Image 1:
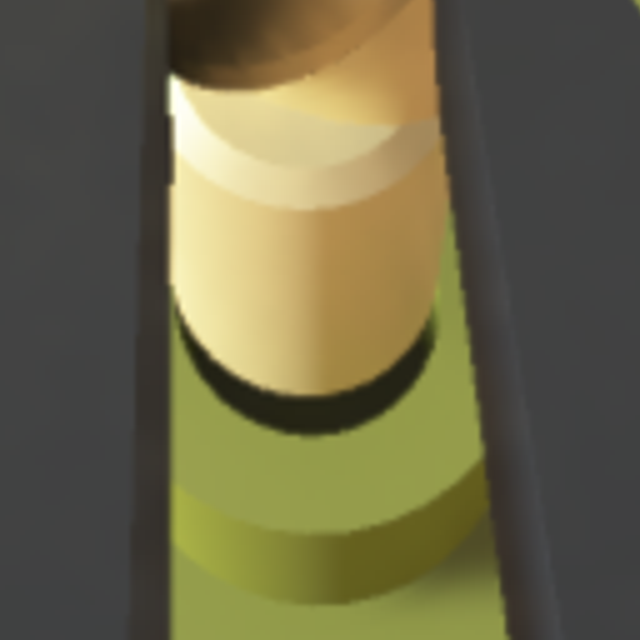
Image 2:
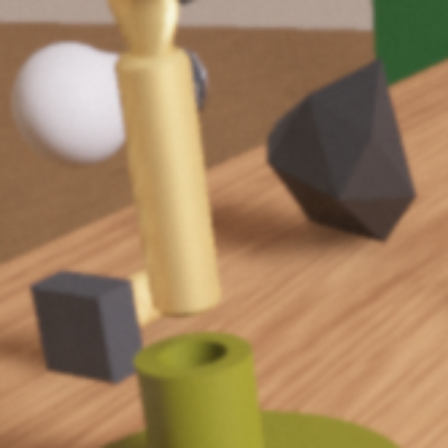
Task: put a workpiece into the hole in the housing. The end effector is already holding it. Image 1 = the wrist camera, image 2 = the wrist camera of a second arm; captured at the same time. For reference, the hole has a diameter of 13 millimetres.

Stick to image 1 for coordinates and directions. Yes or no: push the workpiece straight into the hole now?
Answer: Yes. It's lined up and straight, so slide it straight in.
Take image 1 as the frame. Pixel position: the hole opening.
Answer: (307, 299)
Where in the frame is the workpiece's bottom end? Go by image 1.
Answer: (304, 262)
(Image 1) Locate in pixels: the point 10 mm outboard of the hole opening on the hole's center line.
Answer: (305, 259)
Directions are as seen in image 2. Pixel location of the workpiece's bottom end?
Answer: (186, 307)
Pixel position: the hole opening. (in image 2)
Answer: (193, 353)
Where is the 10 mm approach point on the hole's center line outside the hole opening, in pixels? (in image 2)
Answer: (185, 302)
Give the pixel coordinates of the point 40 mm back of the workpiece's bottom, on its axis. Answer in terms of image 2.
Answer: (152, 75)
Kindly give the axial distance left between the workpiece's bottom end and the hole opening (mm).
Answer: 9.0 mm
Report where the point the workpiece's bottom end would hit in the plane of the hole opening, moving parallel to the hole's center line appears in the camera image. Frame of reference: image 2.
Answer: (193, 354)
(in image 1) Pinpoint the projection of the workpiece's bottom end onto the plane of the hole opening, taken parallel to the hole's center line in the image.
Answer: (305, 298)
